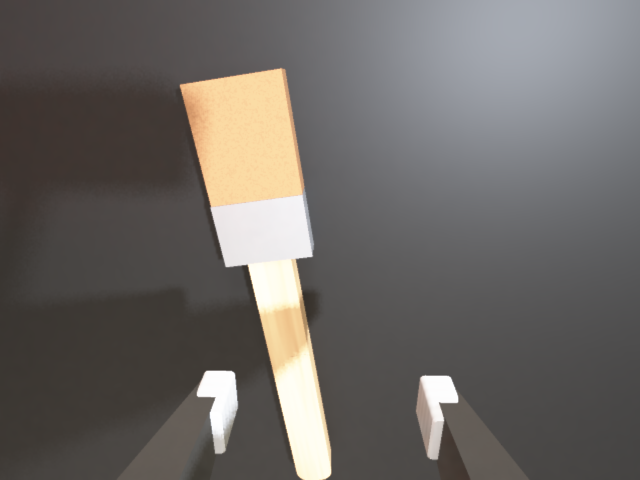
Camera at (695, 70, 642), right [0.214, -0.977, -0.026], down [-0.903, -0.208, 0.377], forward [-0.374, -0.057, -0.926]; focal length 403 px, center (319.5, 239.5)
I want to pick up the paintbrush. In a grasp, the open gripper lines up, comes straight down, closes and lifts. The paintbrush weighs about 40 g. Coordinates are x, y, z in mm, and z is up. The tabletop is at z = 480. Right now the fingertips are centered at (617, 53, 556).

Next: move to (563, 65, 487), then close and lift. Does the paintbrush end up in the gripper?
Yes.

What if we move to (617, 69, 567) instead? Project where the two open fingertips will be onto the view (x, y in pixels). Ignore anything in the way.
(164, 409) and (364, 414)

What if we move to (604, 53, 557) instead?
(229, 427) and (403, 431)

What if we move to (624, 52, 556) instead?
(243, 372) and (428, 377)

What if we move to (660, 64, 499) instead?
(256, 181) and (392, 182)

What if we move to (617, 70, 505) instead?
(222, 285) and (348, 288)

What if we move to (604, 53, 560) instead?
(226, 437) and (405, 442)

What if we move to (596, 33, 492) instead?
(306, 330) and (417, 332)
